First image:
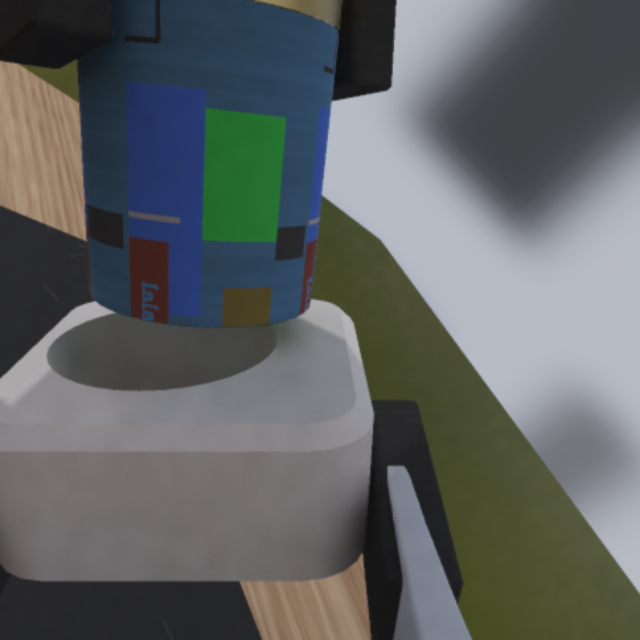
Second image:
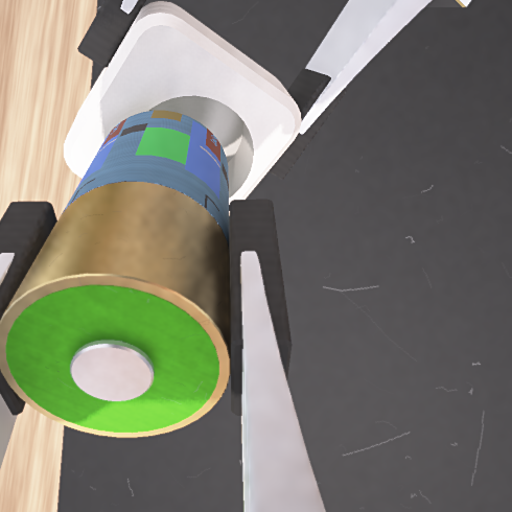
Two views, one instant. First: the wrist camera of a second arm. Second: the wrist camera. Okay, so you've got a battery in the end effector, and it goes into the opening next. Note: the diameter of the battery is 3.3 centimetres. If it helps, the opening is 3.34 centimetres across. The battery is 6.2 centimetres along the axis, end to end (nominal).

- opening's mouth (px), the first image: (166, 340)
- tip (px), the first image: (203, 295)
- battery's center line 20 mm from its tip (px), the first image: (207, 155)
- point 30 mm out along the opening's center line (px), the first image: (140, 118)
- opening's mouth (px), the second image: (191, 157)
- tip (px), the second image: (163, 172)
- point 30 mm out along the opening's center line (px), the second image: (198, 219)
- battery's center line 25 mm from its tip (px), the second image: (149, 226)
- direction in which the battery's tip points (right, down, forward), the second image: [0.02, -0.50, 0.87]
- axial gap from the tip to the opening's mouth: 5.2 mm
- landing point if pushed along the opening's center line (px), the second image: (163, 163)
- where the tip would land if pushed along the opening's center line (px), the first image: (205, 327)
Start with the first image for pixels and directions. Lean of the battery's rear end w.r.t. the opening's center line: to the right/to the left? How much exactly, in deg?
6° right
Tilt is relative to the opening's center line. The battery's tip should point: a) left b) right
b
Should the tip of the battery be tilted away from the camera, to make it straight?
Yes
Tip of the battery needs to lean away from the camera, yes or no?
Yes
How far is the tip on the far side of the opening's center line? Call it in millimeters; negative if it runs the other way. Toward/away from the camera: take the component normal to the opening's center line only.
4.1
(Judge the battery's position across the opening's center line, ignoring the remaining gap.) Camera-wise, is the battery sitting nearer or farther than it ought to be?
farther
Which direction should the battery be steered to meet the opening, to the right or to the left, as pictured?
It should be steered to the left.
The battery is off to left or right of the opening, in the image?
Right
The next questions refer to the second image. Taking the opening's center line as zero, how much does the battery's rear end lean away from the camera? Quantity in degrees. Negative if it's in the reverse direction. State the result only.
-1
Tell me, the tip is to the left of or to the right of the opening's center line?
left
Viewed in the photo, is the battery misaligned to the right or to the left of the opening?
Left
